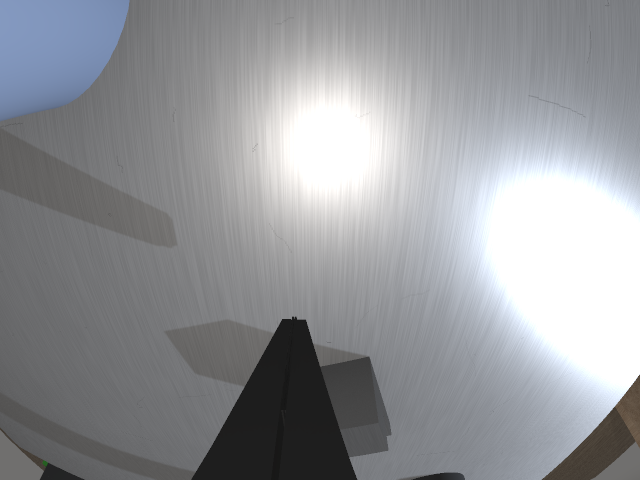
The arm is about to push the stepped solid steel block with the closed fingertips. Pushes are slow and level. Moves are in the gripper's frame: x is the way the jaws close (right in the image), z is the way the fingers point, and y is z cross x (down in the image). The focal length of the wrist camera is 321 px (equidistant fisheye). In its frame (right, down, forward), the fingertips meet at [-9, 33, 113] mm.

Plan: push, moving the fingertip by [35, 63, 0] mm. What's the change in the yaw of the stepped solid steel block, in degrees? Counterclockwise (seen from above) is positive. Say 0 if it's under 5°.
-22
